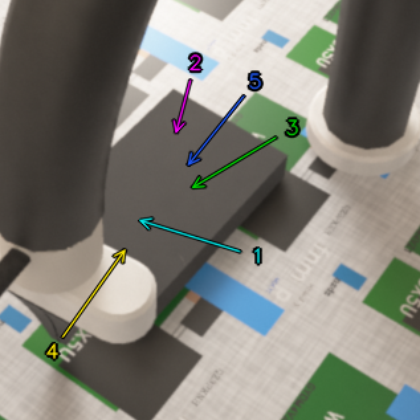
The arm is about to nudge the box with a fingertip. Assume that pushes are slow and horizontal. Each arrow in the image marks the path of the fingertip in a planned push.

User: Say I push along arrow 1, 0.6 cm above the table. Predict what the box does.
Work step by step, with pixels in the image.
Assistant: The push goes from (239, 251) to (140, 220).
In the image, it goes mostly left.
The center of mass is at (159, 201). Projected to the push's height, it's at (159, 207).
The push's line passes below the center of mass.
Pushing left, below the center of mass, turns it clockwise.
Answer: It slides, and turns clockwise by about 15° (seen from above).
